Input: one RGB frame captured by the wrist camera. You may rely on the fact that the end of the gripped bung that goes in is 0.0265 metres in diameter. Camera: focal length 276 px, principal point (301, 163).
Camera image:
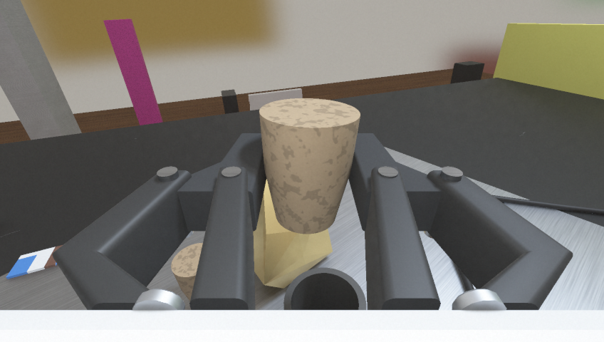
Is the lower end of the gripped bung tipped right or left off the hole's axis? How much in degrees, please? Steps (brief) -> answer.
Lower end at (305, 213)
30 mm back along its center line: (308, 130)
If it were straight, that would be at (301, 131)
The difference has a component of 7.9 px right
At about 3.46 px/mm, that's 7.9 / 3.46 = 2.3 mm
Its rear end leans asin(2.3 / 30) = 4° that way, so its lower end points left
Final answer: left, 4°

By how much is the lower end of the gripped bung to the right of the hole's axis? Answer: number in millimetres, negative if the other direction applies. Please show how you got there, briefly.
Lower end at (305, 213), hole at (324, 300)
Gap along the axis ≈ 41.6 mm
Pushed straight in, it lands at (310, 293)
Its miss has a component of 14.2 px left
Scale that way ≈ 2.47 px/mm
Offset = 14.2 / 2.47 = 5.7 mm
Final answer: -5.7

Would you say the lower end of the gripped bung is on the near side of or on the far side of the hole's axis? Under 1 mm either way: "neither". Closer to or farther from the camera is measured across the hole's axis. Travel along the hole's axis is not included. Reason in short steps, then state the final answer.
Lower end at (305, 213), hole at (324, 300)
Gap along the axis ≈ 41.6 mm
Pushed straight in, it lands at (310, 293)
Its miss has a component of 7.4 px to the far side
Scale that way ≈ 2.23 px/mm
Offset = 7.4 / 2.23 = 3.3 mm
Final answer: far side
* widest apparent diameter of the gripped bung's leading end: 60 px
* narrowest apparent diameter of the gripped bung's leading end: 37 px
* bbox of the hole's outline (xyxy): [291, 272, 358, 335]
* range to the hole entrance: 12.4 cm
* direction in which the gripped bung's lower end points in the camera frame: [-0.03, 0.89, 0.46]
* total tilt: 5°
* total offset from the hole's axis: 6.6 mm
